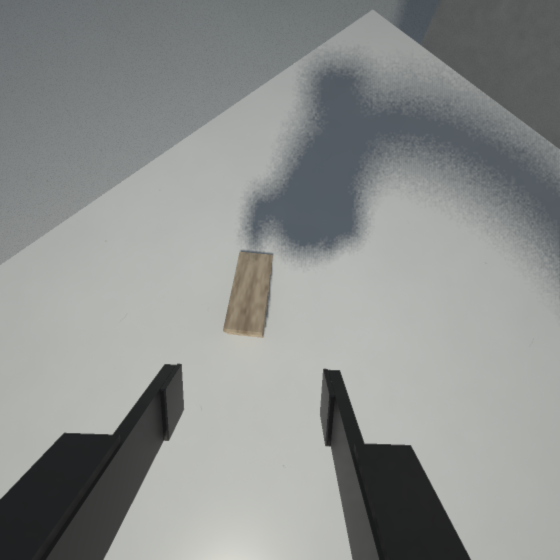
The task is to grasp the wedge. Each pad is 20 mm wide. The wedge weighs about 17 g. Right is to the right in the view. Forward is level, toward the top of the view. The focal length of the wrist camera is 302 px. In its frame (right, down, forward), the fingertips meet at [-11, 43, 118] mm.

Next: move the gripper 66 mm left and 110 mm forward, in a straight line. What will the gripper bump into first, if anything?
Nothing
